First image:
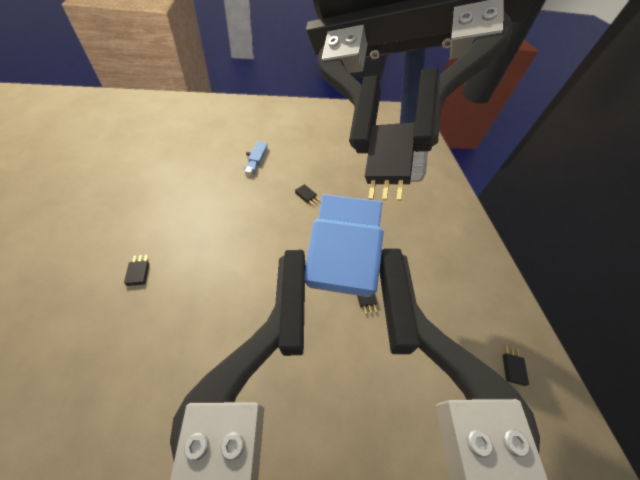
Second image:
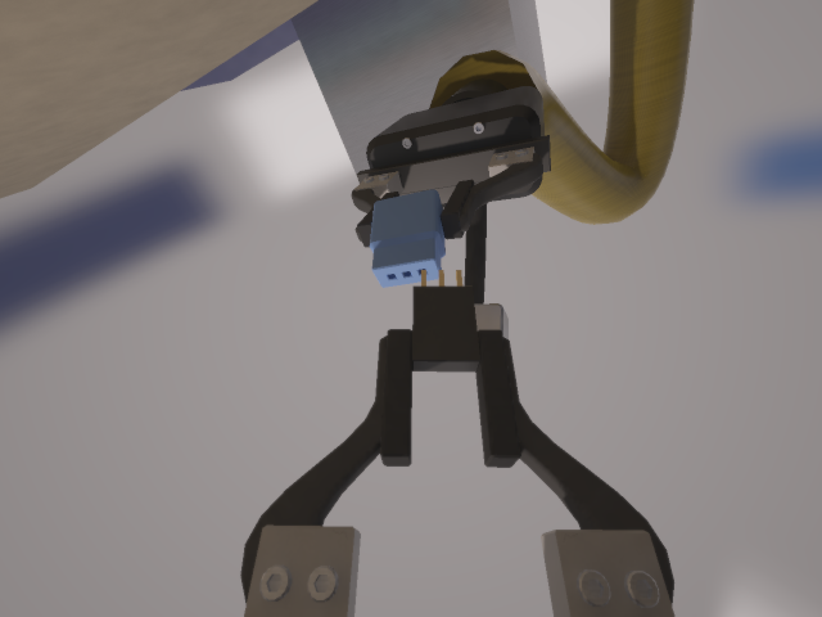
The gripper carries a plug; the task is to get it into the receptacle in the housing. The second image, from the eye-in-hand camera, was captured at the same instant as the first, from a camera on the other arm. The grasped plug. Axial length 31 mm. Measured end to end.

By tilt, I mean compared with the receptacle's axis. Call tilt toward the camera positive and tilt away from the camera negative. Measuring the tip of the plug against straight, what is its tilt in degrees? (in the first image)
+2°

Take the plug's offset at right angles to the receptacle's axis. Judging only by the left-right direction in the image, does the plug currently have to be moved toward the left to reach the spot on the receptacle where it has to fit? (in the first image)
Yes

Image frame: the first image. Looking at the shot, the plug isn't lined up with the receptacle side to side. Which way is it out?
Right

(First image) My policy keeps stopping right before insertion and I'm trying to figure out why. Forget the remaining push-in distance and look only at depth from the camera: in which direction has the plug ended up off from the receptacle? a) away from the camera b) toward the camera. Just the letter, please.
a

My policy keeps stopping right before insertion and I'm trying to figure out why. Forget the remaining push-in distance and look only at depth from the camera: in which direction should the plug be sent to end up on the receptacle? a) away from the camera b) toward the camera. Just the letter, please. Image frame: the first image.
b
